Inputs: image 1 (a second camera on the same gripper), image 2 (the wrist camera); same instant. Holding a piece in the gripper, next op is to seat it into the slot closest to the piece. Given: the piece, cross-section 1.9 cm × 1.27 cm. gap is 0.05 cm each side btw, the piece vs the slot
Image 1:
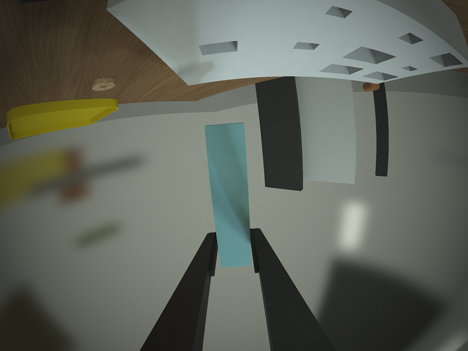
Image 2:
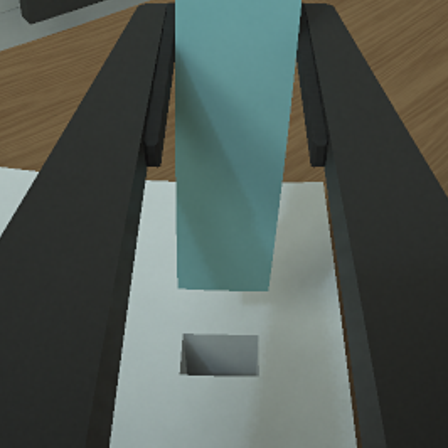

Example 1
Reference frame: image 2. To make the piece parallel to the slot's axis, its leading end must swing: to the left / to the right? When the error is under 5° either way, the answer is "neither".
neither
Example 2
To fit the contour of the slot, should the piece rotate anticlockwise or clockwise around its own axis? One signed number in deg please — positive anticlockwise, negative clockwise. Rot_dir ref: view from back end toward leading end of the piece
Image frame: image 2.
-1
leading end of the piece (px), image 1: (224, 124)
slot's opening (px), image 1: (218, 48)
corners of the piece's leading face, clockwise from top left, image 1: (205, 125), (243, 122), (242, 123), (208, 125)
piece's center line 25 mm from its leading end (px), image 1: (228, 171)
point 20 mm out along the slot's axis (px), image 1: (222, 81)
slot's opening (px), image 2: (219, 355)
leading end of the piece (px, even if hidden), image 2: (223, 269)
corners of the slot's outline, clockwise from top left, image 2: (182, 333), (258, 334), (259, 376), (179, 374)
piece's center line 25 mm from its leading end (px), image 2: (227, 196)
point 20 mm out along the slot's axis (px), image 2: (218, 317)
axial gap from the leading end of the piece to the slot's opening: 43.2 mm
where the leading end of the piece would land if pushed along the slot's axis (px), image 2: (225, 359)
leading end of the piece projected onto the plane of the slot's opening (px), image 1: (216, 47)
